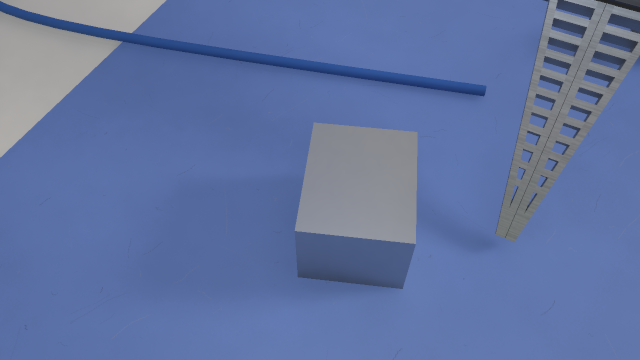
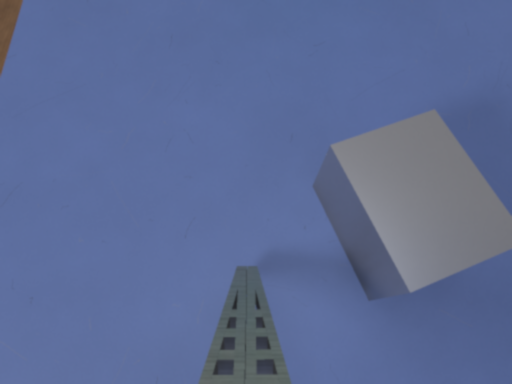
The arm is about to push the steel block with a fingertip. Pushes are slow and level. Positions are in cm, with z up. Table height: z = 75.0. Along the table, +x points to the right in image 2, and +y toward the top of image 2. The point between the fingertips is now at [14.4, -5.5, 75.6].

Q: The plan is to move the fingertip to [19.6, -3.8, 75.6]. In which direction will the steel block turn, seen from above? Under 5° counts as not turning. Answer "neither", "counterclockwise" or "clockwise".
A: neither

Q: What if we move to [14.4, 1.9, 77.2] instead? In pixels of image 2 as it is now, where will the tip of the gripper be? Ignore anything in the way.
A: [248, 108]
